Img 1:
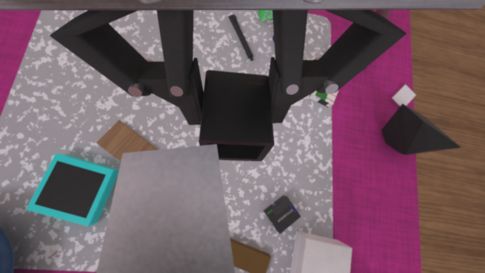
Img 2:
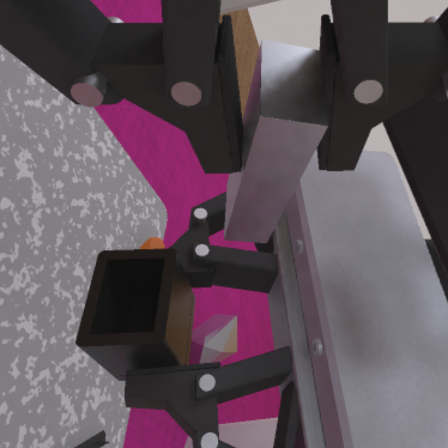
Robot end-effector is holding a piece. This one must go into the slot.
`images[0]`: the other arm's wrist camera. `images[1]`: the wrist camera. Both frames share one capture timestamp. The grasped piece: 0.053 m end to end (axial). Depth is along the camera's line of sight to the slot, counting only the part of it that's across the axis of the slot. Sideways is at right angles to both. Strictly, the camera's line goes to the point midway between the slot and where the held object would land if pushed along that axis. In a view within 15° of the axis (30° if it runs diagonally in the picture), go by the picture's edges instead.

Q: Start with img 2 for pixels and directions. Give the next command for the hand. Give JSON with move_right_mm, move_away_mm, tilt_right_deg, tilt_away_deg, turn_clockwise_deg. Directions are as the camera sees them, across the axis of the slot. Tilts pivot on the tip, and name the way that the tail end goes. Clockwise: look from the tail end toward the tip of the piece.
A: {"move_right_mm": -36.0, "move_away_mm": -1.5, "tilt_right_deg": -9, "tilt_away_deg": 14, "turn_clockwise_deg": 0}
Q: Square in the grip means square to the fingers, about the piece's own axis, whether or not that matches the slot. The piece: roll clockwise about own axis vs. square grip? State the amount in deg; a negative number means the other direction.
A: 1
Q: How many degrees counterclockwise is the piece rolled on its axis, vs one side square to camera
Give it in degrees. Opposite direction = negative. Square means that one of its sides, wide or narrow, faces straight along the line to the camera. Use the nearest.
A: 16
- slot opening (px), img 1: [234, 152]
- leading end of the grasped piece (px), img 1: [177, 163]
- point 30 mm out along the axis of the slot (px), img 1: [234, 233]
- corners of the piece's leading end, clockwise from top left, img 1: [122, 152], [216, 144], [216, 170], [142, 180]
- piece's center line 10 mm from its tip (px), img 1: [176, 211]
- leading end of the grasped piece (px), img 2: [246, 212]
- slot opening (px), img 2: [129, 293]
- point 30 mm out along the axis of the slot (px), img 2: [89, 236]
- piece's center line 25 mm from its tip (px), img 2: [263, 165]
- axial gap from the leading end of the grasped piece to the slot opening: 15 mm
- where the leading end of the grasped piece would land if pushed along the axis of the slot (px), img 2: [250, 241]
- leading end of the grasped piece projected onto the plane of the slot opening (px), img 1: [185, 104]
